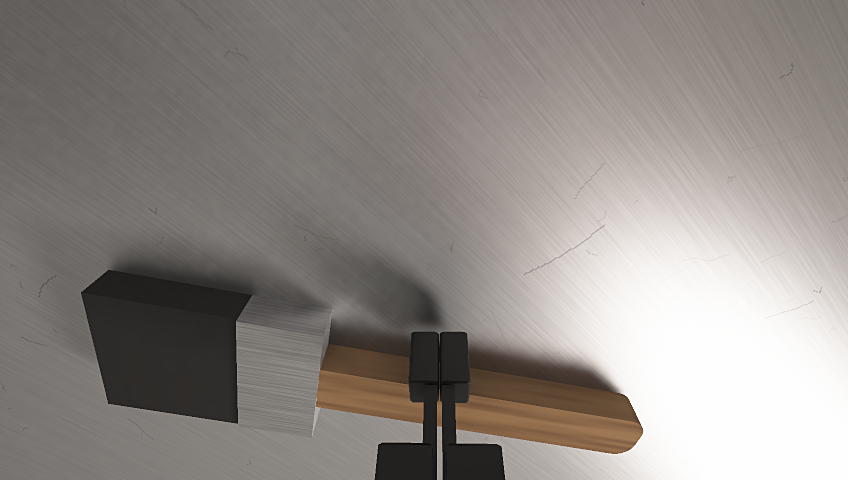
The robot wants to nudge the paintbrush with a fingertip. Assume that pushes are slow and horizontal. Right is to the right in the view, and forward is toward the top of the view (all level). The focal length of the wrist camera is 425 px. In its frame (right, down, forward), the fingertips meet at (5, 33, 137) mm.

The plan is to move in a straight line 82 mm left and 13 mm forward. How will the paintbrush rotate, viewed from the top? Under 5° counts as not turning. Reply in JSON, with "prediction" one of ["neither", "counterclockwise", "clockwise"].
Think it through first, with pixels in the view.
The push goes from (439, 342) to (176, 305).
In the view, it goes mostly left.
The center of mass is at (324, 375).
The push's line passes above the center of mass.
Pushing left, above the center of mass, turns it counterclockwise.
Answer: {"prediction": "counterclockwise"}

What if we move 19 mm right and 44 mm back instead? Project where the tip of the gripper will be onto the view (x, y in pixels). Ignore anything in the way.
(487, 431)

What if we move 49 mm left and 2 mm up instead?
(285, 343)
